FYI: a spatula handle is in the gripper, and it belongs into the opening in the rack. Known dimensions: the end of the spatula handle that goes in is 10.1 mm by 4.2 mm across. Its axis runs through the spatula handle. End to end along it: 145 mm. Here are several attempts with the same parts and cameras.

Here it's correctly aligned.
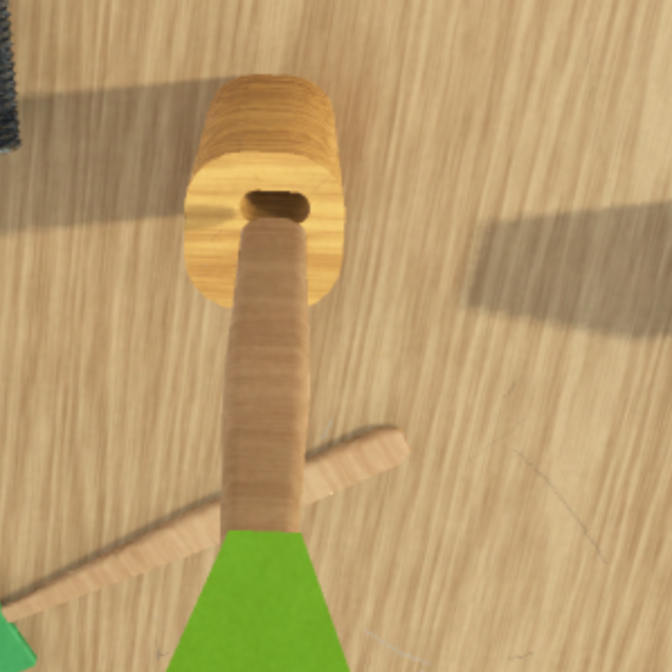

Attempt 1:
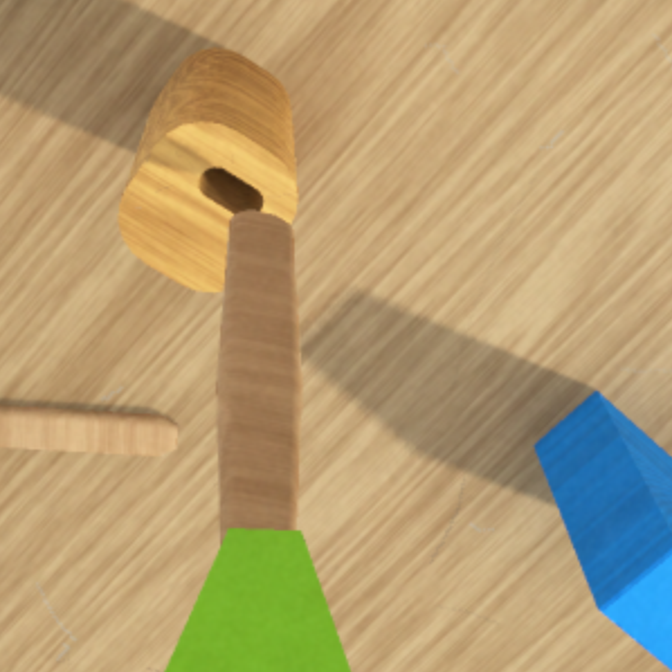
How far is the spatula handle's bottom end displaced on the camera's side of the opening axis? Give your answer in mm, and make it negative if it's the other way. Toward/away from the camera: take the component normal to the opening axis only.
-0.4
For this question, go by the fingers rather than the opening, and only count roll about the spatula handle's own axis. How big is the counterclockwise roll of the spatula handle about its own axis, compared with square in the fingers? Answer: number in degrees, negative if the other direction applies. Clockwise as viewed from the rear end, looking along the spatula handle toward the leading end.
-11
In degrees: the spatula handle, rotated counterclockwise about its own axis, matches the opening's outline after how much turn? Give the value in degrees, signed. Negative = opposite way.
-21
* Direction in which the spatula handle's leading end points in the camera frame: [-0.01, -0.31, 0.95]
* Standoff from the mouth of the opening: 10.3 mm

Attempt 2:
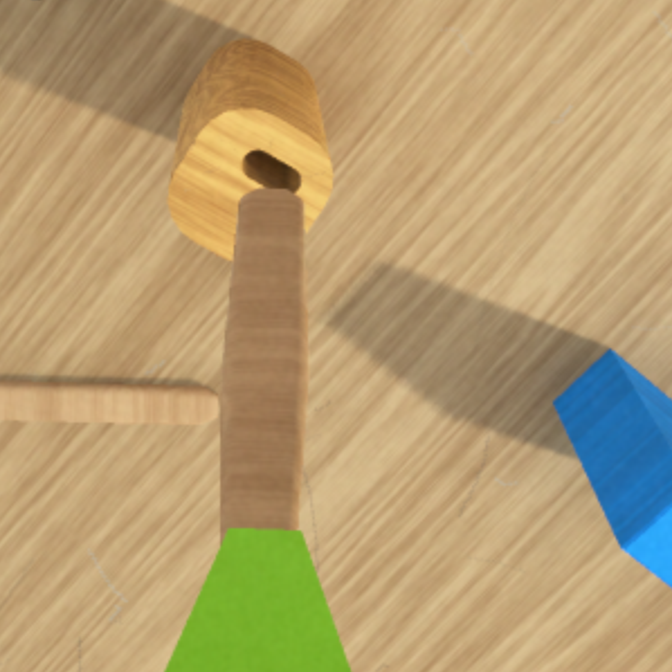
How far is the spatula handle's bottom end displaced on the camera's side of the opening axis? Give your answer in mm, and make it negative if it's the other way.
5.9
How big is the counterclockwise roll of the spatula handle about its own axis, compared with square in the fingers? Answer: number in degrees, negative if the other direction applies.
0
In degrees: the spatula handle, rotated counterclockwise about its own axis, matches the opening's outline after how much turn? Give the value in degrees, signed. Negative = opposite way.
-30
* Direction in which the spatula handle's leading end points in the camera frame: [0.01, -0.36, 0.93]
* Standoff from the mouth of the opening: 26.3 mm

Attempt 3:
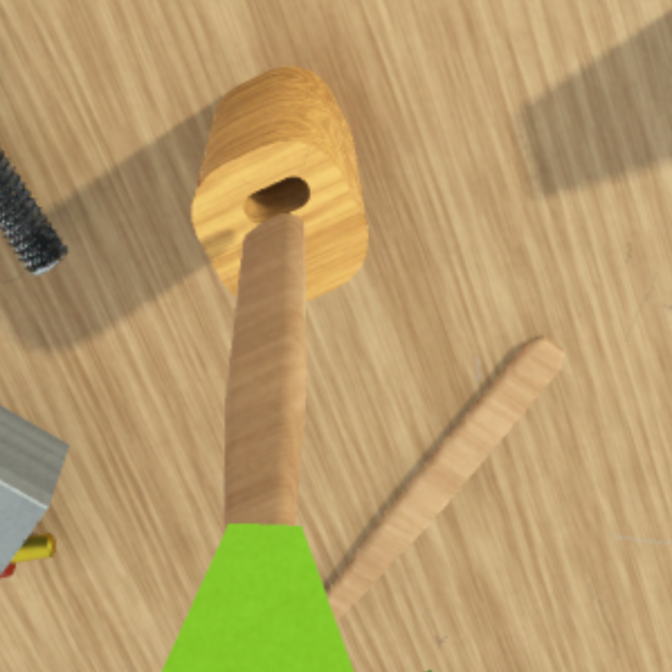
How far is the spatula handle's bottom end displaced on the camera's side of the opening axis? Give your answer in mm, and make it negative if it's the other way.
-0.7
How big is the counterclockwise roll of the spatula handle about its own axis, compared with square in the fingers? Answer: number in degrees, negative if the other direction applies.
29
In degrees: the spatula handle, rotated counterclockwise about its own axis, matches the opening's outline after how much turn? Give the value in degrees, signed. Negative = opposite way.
-1
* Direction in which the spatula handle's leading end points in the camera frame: [0.01, -0.30, 0.95]
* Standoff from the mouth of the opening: 9.6 mm

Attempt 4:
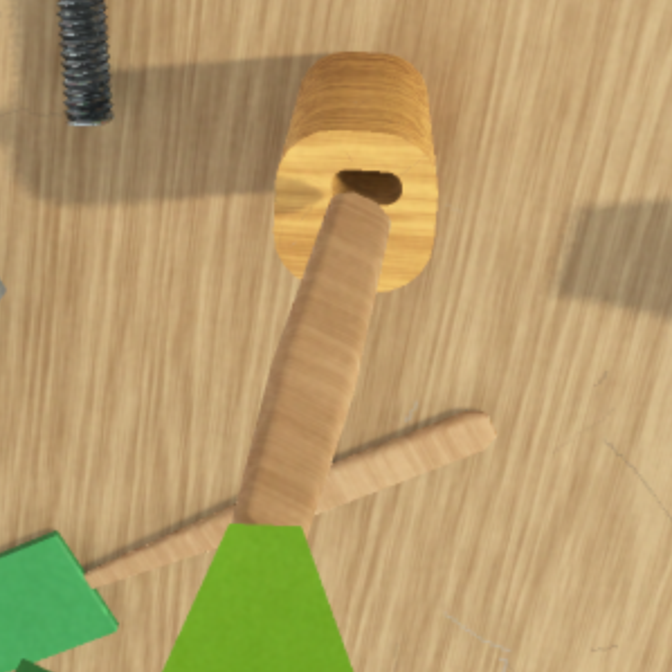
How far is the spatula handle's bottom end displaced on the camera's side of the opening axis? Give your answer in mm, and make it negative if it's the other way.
0.1
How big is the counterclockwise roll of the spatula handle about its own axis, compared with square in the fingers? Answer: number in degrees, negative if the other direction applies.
-22
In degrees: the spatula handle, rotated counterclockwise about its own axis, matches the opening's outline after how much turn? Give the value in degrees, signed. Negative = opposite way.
22
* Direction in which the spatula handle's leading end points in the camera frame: [0.17, -0.34, 0.92]
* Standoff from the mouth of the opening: 7.9 mm

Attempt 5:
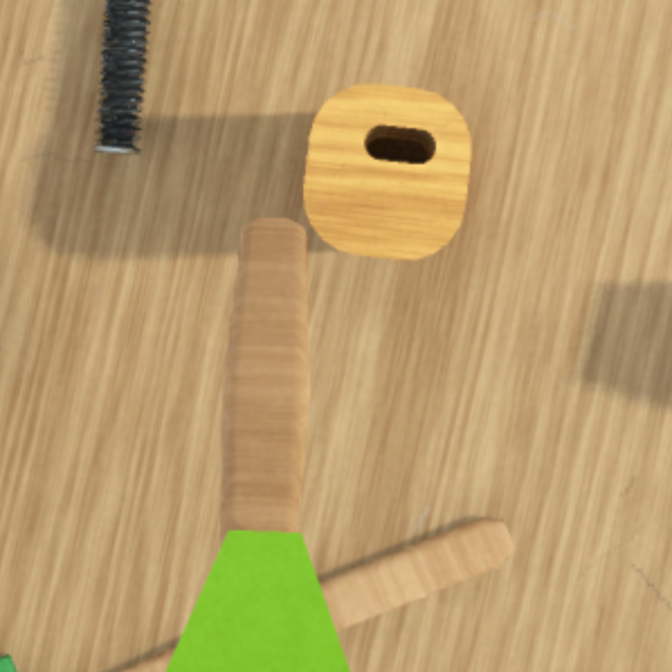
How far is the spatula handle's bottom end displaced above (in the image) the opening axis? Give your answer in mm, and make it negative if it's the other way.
-13.1
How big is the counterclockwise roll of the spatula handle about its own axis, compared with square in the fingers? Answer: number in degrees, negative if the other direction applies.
0
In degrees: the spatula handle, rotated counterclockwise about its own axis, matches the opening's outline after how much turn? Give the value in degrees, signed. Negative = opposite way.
-4
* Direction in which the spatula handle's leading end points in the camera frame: [0.01, -0.30, 0.95]
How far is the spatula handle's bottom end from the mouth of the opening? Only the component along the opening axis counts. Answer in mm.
Unclear when looking along the axis: about 0 to 13 mm. A look from the side would help.

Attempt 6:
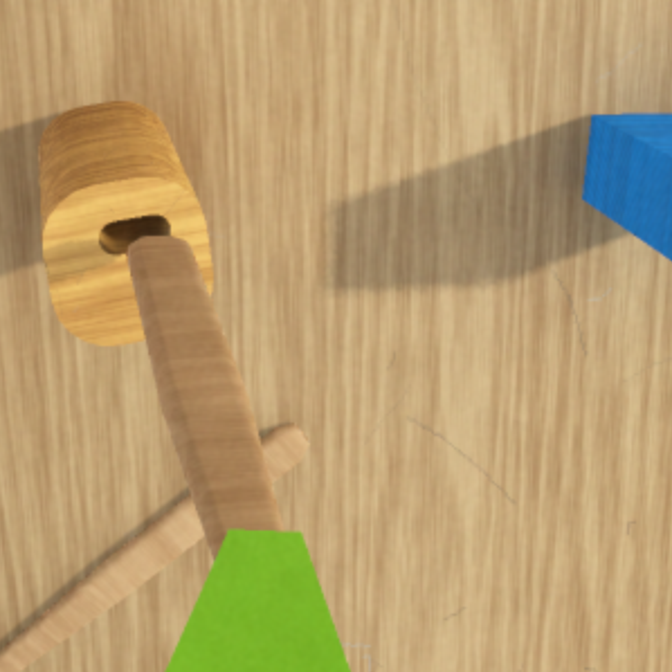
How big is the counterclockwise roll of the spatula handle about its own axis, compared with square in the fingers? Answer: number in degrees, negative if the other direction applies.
0
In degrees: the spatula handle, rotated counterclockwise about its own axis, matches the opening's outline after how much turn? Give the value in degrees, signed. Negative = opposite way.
9
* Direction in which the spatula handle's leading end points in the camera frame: [-0.21, -0.27, 0.94]
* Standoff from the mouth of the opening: 5.5 mm
